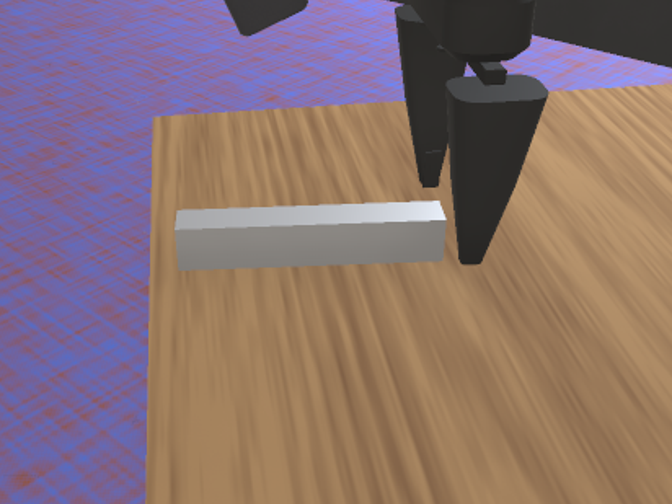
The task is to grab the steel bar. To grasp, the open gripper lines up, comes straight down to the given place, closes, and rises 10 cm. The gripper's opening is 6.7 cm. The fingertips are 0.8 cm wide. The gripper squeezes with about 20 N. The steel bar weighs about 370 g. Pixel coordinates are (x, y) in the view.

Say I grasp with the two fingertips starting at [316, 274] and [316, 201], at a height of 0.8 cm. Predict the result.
It's held firmly, and lifts cleanly.
